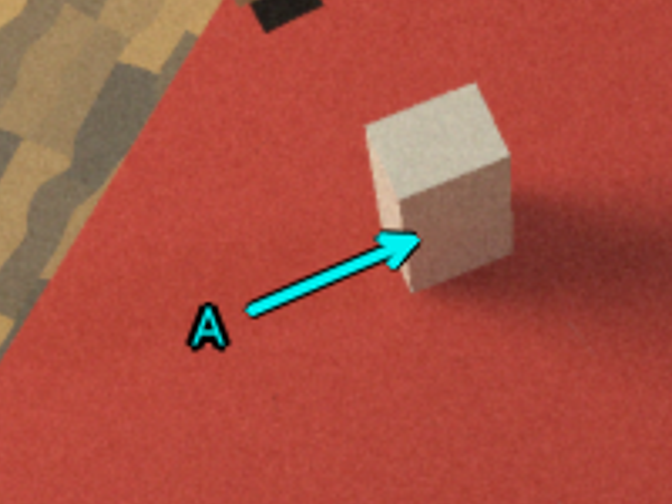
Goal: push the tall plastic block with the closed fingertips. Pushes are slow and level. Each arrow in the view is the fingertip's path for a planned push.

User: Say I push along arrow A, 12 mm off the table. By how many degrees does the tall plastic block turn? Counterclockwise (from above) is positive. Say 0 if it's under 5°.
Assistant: 0
